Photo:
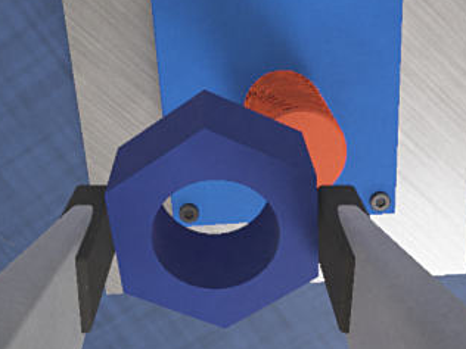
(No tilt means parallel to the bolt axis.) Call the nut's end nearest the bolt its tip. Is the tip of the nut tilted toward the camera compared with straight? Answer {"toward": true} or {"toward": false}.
{"toward": true}
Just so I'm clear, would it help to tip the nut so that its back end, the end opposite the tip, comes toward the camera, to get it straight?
Yes
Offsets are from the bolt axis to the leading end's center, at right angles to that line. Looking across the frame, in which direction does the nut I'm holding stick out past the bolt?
To the left.
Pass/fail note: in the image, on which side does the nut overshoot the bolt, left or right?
Left
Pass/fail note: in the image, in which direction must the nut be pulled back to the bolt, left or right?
Right
